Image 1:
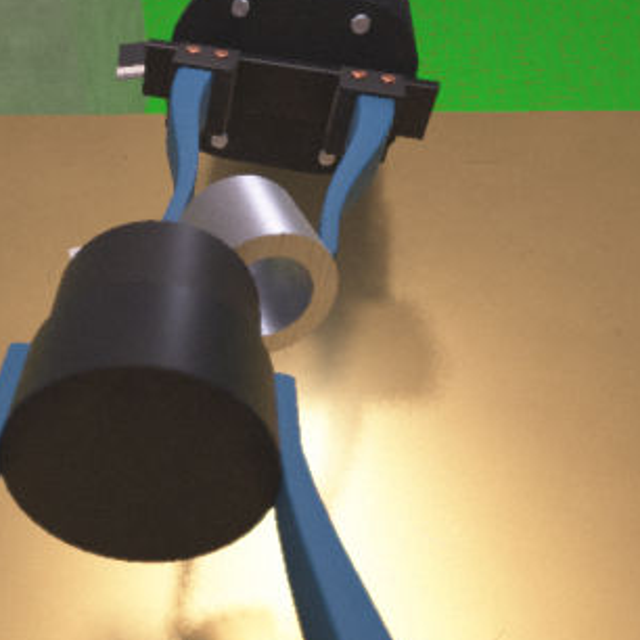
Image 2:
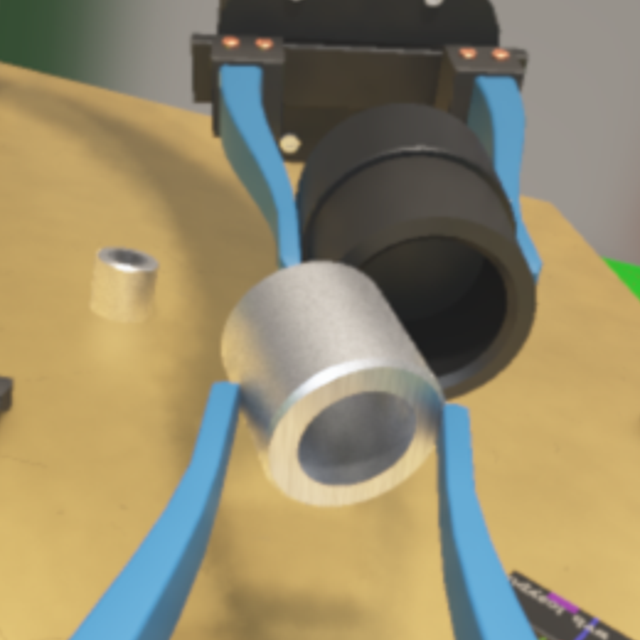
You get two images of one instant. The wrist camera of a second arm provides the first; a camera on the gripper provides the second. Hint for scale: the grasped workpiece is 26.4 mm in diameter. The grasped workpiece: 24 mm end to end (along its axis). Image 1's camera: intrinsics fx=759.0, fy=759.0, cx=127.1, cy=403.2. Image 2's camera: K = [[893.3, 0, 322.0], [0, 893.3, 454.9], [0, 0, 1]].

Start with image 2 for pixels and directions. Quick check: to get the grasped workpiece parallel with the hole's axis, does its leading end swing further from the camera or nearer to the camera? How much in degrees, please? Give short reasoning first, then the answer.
If it were straight, the grasped workpiece would be seen about 35° from end-on
It's seen about 40° from end-on
Its tail end leans 40 - 35 = 5° further from the camera, so its leading end points nearer to the camera
Final answer: 5° further
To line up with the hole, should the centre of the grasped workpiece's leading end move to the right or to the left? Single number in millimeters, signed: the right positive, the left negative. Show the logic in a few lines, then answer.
Leading end at (305, 337), hole at (425, 319)
Gap along the axis ≈ 7.4 mm
Pushed straight in, it lands at (303, 310)
Its miss has a component of 118.8 px to the left
Scale that way ≈ 6.25 px/mm
Offset = 118.8 / 6.25 = 19.0 mm
Final answer: +19.0
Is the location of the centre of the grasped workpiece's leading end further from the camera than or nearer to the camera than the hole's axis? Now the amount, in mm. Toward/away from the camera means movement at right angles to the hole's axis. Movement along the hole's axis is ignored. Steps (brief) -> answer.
Image 2: leading end at (305, 337), hole at (425, 319)
Image 1: leading end at (268, 297), hole at (157, 313)
Let g be the gap along the axis, d the offset away from image 2's camera, and s the offset to the right in image 2
s ≈ -19.0 mm
In image 2 it looks -2.2 mm out along the axis: 0.58 g + 0.81 d + 0.09 s = -2.2
In image 1 it looks 5.2 mm out along the axis: 0.56 g - 0.8 d + 0.2 s = 5.2
Solving: g = 7.5 mm, d = -6.0 mm
Final answer: 6.0 mm nearer
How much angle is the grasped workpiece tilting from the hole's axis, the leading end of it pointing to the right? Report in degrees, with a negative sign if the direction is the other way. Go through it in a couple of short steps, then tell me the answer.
Leading end at (305, 337)
20 mm back along its center line: (347, 421)
If it were straight, that would be at (312, 422)
The difference has a component of 34.0 px to the right
At about 7.29 px/mm, that's 34.0 / 7.29 = 4.7 mm
Its tail end leans asin(4.7 / 20) = 14° that way, so its leading end points to the left
Final answer: -14
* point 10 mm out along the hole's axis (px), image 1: (161, 283)
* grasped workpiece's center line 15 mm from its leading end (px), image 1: (246, 256)
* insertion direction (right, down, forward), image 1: [-0.10, 0.65, -0.75]
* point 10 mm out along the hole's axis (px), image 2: (435, 355)
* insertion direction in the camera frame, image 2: [-0.06, -0.67, 0.74]
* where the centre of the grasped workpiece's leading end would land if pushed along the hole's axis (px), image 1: (270, 320)
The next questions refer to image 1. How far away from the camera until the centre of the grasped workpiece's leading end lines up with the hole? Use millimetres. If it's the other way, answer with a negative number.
-1.4
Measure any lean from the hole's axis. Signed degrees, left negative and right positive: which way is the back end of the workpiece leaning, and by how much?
-14°
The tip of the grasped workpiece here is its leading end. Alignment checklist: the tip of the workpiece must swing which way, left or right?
left
